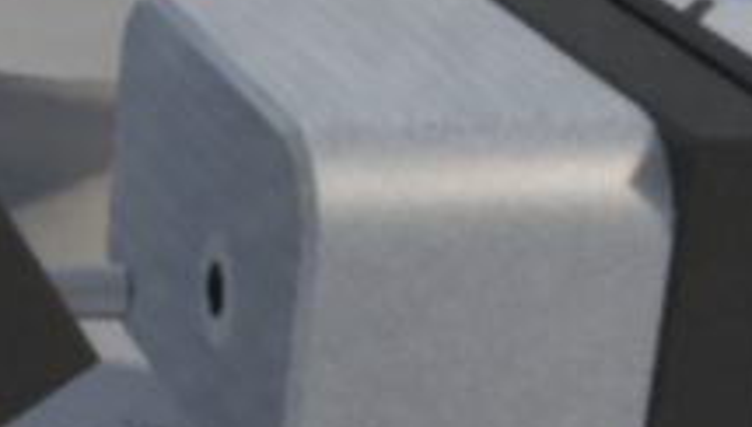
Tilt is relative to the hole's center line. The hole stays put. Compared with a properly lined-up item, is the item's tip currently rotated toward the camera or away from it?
The tip is rotated 6° toward the camera.
